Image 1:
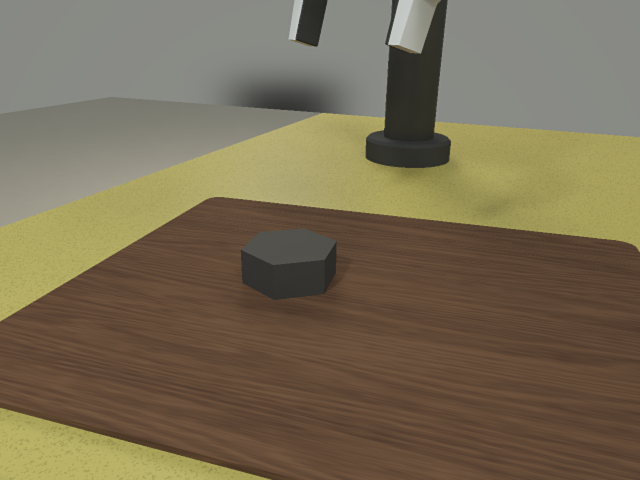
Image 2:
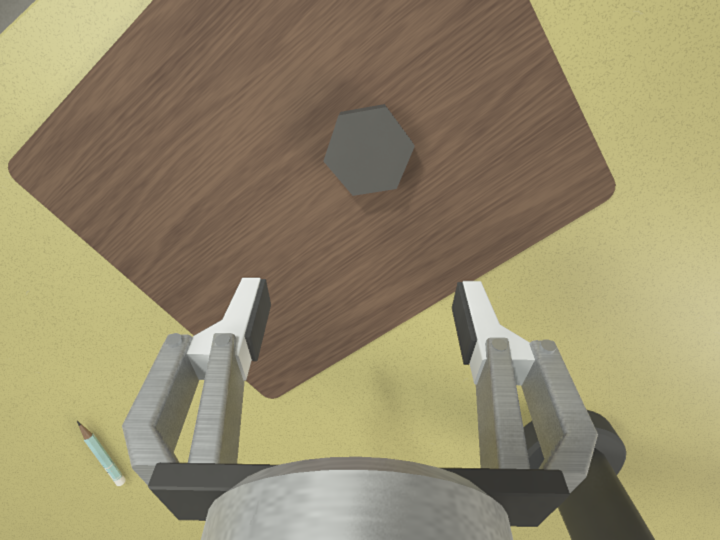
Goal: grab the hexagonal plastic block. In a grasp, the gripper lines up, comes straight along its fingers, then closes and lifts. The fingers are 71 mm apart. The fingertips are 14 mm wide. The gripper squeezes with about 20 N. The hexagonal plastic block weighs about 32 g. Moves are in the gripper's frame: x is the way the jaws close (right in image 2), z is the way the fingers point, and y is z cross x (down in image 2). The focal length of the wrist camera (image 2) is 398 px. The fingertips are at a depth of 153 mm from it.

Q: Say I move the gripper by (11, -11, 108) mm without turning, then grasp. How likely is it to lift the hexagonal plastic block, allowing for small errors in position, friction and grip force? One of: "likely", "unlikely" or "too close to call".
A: too close to call

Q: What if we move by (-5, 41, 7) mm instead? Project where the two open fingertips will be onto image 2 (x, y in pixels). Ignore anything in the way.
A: (273, 342) and (425, 345)

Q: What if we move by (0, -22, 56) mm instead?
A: (284, 168) and (442, 171)

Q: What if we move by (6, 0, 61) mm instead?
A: (302, 204) and (445, 207)

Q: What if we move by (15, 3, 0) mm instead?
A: (308, 297) and (491, 300)

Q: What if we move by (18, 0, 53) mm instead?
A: (326, 214) and (474, 216)

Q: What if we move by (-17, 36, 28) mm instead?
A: (256, 302) and (398, 304)

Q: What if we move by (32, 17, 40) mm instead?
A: (355, 258) and (501, 261)

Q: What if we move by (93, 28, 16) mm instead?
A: (485, 312) and (640, 314)
